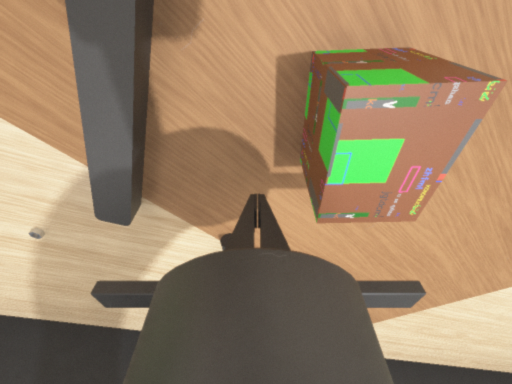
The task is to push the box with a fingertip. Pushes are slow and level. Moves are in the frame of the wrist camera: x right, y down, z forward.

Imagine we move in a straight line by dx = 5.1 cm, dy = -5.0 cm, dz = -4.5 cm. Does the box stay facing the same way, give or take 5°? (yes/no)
no

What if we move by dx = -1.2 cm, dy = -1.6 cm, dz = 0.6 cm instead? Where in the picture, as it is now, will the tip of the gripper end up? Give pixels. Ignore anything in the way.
(238, 177)

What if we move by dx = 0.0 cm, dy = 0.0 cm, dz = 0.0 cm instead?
(257, 201)

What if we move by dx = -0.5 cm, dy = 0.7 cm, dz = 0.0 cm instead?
(248, 213)

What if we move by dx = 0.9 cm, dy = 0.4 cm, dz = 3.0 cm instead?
(269, 204)
